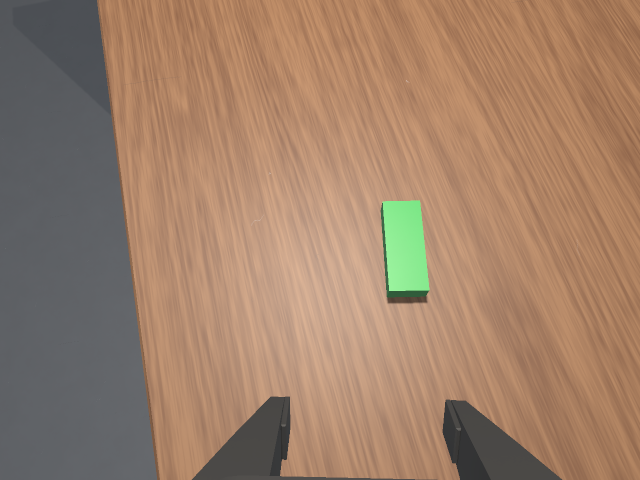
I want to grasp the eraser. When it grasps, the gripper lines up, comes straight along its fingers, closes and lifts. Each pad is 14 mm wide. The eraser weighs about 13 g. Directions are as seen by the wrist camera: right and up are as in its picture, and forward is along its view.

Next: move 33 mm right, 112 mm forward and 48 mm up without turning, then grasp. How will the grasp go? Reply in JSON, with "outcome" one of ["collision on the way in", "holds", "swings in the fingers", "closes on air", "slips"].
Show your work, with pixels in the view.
Open fingertips: (358, 265) and (453, 266)
Their height above the table: 8 mm
Way in: clear.
The fingers overlap it by 11 mm from their tips.
Width at the pads: 22 mm
Once gripped, the pads press on it head-on.
Weight: about 13 g
Center of mass: (403, 248)
The pads can hold that.
Answer: {"outcome": "holds"}
